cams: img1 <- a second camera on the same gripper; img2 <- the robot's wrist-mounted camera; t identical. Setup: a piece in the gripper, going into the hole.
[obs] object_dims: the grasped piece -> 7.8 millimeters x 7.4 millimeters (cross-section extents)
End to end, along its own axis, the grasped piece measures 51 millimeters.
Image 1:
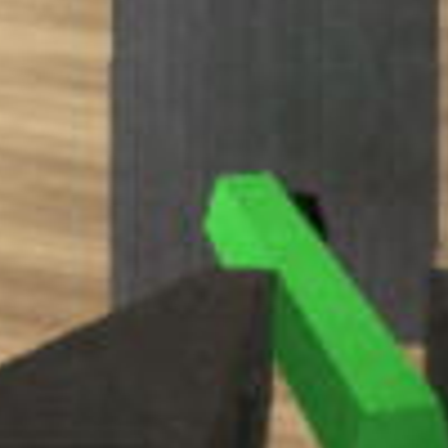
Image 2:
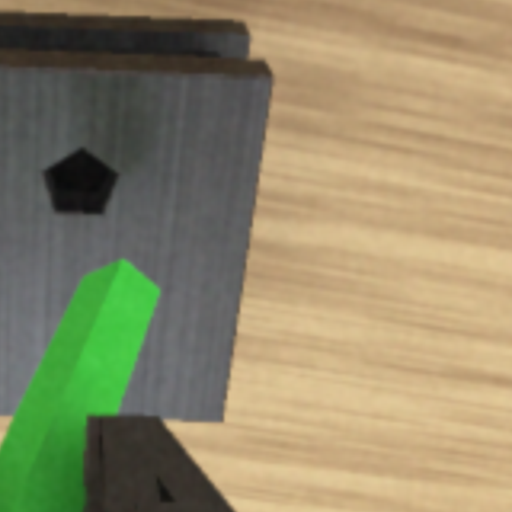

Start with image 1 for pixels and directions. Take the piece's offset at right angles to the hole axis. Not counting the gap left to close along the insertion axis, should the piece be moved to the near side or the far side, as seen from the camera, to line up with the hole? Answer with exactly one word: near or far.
far
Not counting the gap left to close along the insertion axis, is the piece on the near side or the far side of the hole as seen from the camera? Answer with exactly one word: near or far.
near
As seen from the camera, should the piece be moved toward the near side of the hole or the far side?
far
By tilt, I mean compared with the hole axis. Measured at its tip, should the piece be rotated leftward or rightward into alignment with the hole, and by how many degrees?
Rightward, 14.8°
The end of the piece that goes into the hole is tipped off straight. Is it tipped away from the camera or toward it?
away
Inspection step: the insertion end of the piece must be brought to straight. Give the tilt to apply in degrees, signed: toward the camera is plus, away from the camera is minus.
3.0°
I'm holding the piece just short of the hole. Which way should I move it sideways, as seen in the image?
Right.
